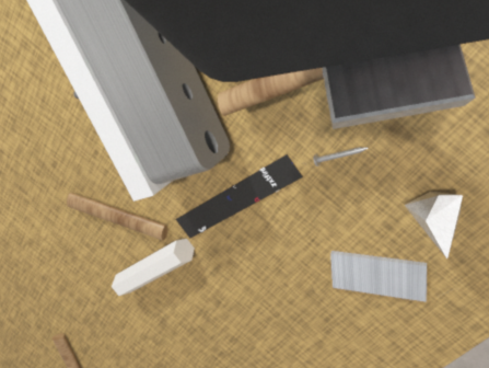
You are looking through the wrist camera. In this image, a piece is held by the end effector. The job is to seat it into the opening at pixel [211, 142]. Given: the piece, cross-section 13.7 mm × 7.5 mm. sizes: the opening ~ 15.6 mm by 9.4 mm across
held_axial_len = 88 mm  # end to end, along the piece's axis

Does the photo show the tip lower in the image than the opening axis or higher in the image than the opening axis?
Higher
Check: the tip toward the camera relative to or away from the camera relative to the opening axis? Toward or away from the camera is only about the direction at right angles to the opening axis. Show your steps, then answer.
Tip at (222, 104), opening at (211, 142)
Gap along the axis ≈ 31.6 mm
Pushed straight in, it lands at (178, 119)
Its miss has a component of 24.0 px toward the camera
Scale that way ≈ 1.14 px/mm
Offset = 24.0 / 1.14 = 21.1 mm
Answer: Toward
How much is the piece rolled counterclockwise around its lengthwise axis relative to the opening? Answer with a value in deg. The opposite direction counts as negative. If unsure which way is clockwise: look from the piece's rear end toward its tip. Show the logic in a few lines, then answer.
Across its tip, its midline runs from (220, 92) to (224, 115)
Matched to the opening, that would run from (217, 92) to (228, 115)
So it's rolled about 28° clockwise
Answer: -28
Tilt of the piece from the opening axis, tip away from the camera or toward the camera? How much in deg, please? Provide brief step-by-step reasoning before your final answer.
If it were straight, the piece would be seen about 55° from end-on
It's seen about 54° from end-on
Its rear end leans 55 - 54 = 1° toward the camera, so its tip points away from the camera
Answer: Away, 1 deg
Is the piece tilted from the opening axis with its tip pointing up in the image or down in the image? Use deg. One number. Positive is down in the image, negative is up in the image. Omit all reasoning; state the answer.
+1
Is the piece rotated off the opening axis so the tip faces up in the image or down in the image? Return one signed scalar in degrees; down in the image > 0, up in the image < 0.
+1
